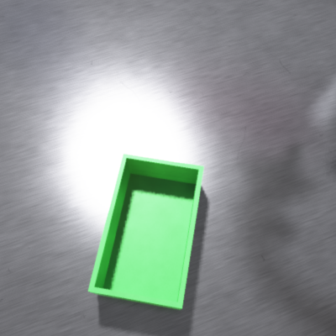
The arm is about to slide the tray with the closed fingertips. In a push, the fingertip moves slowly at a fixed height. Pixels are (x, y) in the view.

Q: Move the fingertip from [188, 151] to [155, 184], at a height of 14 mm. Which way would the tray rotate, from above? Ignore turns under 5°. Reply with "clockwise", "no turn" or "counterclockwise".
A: counterclockwise
